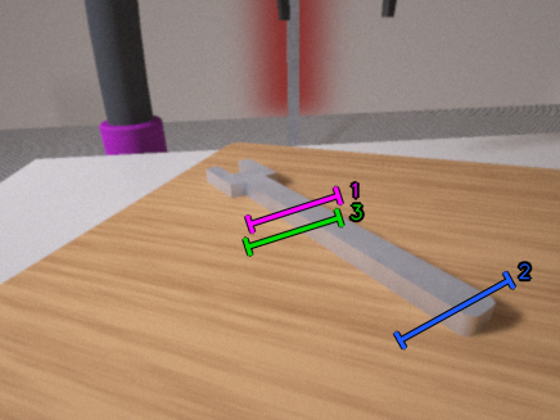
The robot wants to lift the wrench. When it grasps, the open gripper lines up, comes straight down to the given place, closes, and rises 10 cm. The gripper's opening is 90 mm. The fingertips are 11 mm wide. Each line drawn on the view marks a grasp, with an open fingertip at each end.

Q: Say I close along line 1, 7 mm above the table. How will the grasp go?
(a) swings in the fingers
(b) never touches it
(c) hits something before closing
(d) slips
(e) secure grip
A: e
